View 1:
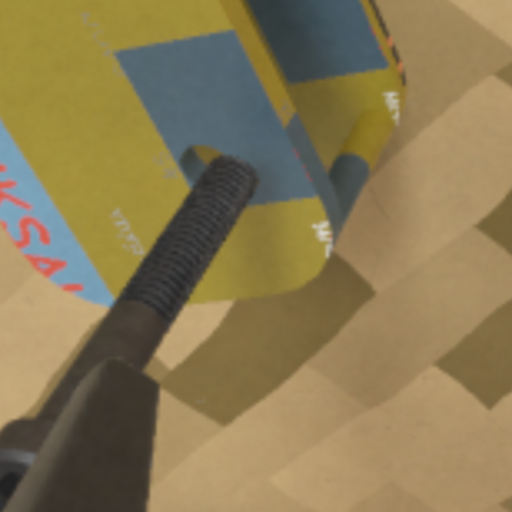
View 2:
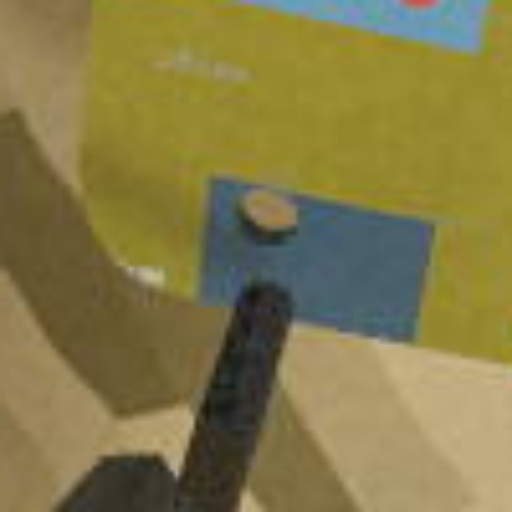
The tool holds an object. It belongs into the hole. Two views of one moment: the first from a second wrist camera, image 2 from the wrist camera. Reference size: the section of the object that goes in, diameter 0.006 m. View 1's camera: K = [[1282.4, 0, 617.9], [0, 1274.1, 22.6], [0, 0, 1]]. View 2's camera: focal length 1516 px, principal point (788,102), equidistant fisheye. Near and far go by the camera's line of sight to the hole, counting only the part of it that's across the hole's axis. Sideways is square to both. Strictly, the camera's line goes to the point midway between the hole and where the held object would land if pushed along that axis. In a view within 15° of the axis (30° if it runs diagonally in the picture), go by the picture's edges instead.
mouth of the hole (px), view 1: (207,167)
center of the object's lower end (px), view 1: (234,174)
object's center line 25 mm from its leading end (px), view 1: (126,339)
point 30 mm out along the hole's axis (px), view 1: (74,360)
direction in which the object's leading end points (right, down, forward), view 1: [0.15, -0.52, 0.84]
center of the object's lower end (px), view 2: (266,304)
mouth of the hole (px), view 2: (266,218)
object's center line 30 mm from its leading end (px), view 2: (204,505)
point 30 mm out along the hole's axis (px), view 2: (200,401)
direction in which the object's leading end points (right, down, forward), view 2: [-0.11, -0.45, 0.89]
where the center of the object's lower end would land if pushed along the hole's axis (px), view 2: (275,277)
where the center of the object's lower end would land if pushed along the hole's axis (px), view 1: (251,147)
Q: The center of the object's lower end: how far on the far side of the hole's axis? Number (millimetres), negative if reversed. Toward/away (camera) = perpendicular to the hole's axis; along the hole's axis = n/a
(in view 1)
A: -6.3
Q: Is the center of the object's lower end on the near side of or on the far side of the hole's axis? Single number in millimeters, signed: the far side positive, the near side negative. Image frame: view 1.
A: -6.3
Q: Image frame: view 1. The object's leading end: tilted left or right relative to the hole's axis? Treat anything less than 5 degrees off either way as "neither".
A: neither
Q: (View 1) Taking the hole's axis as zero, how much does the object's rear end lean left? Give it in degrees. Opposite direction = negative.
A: 0
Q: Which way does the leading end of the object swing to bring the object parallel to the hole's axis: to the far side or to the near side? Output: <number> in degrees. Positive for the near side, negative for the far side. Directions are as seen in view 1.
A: 0
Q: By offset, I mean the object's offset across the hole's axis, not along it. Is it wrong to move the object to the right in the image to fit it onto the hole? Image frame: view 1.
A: Yes
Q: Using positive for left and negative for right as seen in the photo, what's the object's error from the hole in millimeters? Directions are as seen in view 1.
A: -2.9 mm
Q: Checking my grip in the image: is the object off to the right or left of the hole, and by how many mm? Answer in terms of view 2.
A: Right, 2.9 mm
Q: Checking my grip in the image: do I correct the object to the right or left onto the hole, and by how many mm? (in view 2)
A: Left, 2.9 mm
